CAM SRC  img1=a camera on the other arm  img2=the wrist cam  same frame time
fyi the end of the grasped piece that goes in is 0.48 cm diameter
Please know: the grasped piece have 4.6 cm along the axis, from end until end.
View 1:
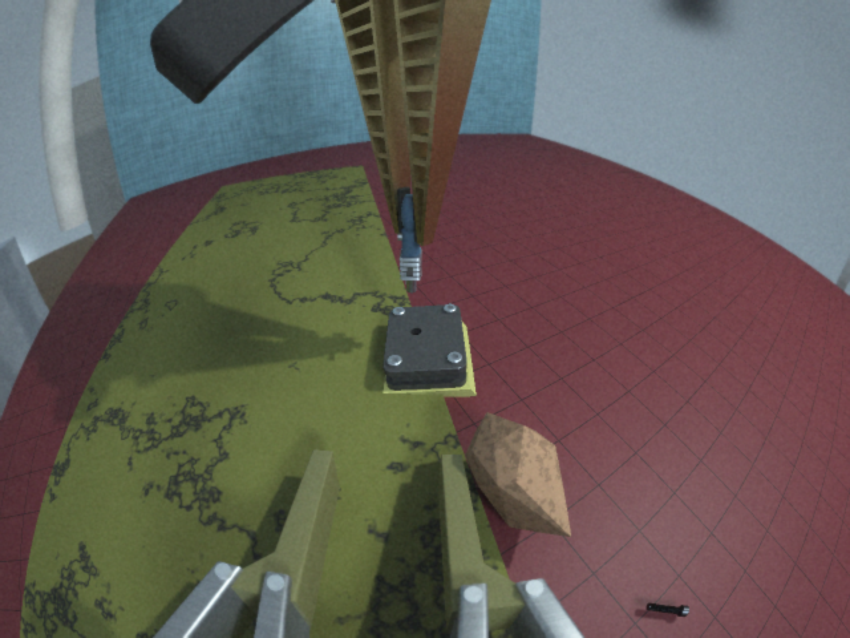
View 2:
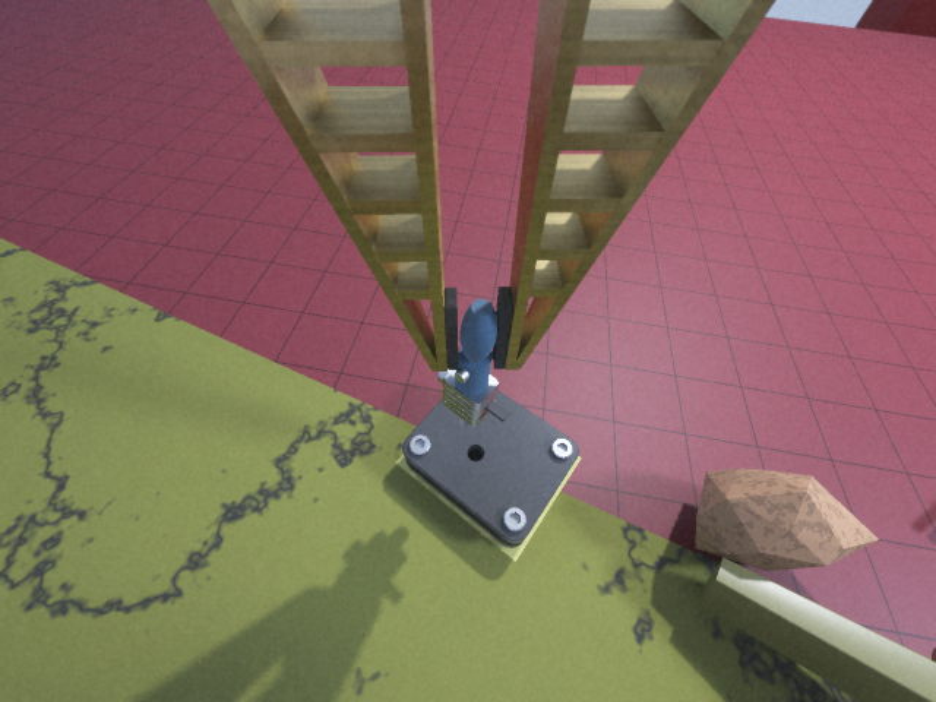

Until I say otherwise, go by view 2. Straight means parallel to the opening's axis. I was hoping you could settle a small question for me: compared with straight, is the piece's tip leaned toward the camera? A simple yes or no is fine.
Yes

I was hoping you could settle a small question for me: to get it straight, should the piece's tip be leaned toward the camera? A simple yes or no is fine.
No

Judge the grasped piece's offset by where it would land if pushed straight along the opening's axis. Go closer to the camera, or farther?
Closer.

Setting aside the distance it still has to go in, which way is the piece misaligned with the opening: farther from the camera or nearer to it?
Farther
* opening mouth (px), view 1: [415, 331]
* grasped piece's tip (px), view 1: [411, 290]
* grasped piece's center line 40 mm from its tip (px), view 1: [410, 209]
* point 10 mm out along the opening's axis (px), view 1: [414, 315]
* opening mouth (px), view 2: [475, 452]
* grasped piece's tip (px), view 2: [466, 418]
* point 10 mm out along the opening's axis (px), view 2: [476, 441]
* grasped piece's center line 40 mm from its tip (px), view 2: [479, 328]
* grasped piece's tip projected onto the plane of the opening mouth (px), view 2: [465, 446]
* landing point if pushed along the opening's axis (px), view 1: [415, 326]

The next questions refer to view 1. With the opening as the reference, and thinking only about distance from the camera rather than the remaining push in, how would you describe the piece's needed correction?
Closer to the camera

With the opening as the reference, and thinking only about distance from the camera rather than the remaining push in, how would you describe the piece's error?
Further from the camera than the target
